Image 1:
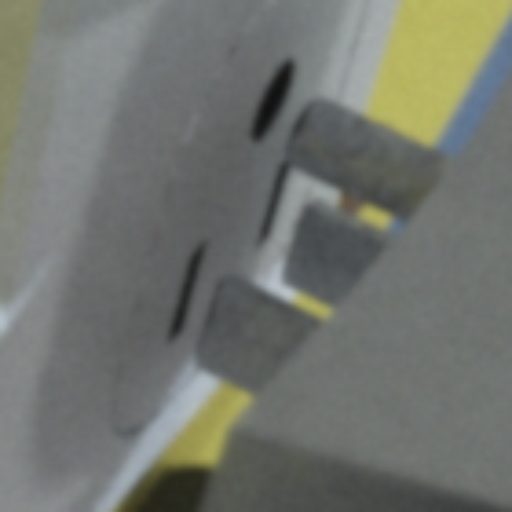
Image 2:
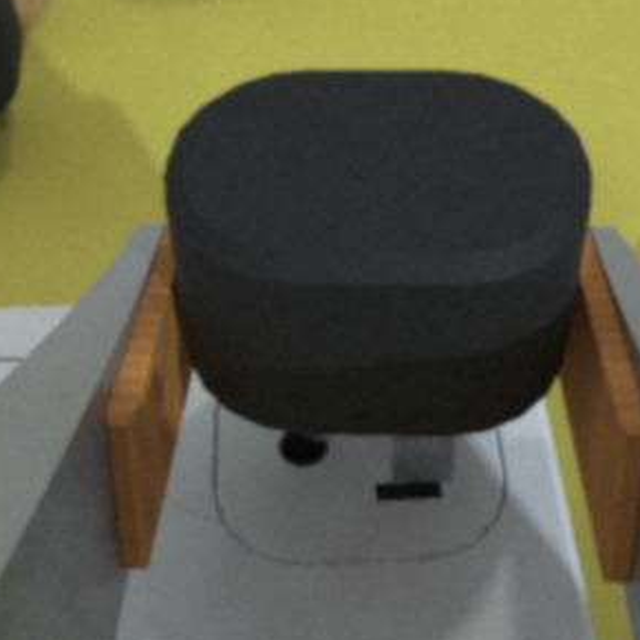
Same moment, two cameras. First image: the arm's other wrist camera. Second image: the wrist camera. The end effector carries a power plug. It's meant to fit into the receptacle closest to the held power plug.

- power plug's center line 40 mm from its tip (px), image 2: [375, 162]
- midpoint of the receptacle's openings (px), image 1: [251, 179]
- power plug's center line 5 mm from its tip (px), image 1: [345, 243]
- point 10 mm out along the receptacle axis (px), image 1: [396, 247]
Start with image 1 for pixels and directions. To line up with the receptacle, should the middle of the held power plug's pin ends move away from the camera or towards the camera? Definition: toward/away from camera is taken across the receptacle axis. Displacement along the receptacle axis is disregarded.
towards
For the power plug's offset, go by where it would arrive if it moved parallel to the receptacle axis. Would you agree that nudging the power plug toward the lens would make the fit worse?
No
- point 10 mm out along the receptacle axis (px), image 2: [356, 387]
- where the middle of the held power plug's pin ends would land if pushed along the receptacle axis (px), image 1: [250, 197]
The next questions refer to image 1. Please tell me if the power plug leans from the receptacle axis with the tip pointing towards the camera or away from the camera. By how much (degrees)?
away, 1.0°
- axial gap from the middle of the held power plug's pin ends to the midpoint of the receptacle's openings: 2 mm
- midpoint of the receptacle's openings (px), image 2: [356, 443]
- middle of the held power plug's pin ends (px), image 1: [275, 209]
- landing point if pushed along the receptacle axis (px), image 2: [373, 435]
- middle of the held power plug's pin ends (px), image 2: [373, 426]
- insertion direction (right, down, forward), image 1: [-0.89, -0.41, 0.19]
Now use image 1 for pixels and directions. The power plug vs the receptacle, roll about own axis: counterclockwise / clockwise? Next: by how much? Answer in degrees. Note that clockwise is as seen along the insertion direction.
clockwise, 4.7°
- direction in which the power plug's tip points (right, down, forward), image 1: [-0.89, -0.42, 0.21]
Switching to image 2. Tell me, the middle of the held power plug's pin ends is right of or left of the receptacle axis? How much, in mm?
right, 2 mm
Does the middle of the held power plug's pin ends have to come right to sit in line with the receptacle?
no
